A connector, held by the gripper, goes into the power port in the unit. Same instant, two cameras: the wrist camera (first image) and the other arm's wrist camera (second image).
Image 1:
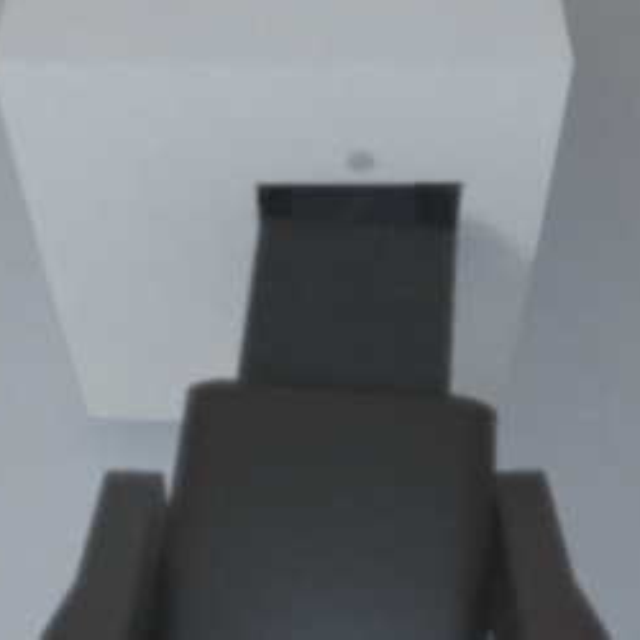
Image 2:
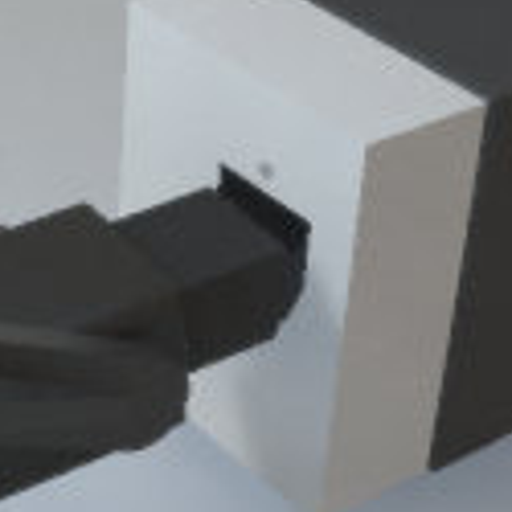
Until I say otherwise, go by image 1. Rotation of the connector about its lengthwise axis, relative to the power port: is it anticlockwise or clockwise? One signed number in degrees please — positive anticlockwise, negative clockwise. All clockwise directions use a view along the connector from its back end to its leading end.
1
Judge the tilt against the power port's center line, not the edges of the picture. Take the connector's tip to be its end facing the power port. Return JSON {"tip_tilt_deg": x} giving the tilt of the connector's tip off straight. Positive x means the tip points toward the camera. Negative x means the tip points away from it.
{"tip_tilt_deg": 5}
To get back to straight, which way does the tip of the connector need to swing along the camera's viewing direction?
Away from the camera
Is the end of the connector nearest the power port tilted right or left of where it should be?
right
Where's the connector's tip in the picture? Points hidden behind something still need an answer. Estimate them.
[357, 267]
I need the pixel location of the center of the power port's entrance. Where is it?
[357, 239]
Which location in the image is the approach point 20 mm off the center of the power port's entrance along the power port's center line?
[362, 458]
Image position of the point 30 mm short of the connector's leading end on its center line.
[324, 623]
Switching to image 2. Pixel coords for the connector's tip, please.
[249, 266]
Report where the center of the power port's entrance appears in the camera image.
[259, 246]
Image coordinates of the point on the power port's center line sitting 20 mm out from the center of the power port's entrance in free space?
[117, 299]
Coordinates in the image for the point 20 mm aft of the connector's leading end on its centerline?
[98, 325]
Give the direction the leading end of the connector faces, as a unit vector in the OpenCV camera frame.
[0.85, -0.31, 0.42]
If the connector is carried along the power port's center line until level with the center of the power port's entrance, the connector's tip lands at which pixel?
[257, 262]
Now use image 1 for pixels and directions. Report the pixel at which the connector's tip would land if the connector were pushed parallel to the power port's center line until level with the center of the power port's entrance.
[357, 255]
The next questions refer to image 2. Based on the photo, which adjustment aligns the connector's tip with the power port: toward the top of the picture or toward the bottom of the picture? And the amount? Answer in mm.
up, 2 mm
